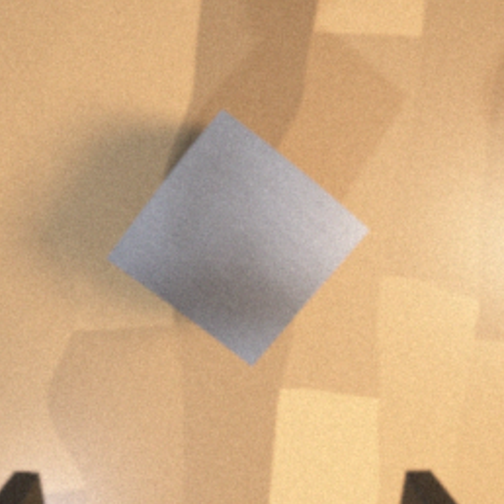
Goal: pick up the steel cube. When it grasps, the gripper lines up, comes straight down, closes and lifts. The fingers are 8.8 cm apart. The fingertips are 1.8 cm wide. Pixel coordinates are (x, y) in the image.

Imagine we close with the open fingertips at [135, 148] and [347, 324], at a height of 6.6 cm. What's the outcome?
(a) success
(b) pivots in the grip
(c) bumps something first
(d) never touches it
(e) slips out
d
